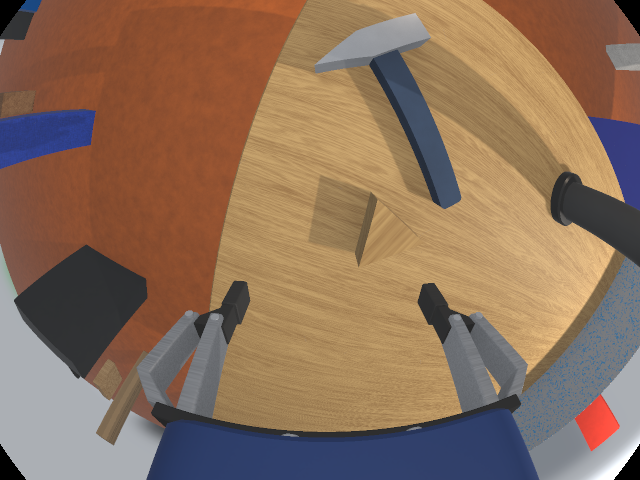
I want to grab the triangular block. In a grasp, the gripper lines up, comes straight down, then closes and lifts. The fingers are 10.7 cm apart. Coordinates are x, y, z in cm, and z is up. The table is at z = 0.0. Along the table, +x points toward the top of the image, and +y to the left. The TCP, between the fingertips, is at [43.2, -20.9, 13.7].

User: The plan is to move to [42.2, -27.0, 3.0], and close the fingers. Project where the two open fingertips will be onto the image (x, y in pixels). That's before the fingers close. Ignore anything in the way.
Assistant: [338, 237] and [433, 239]

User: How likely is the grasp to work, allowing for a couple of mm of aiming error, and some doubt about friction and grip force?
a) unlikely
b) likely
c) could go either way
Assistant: b
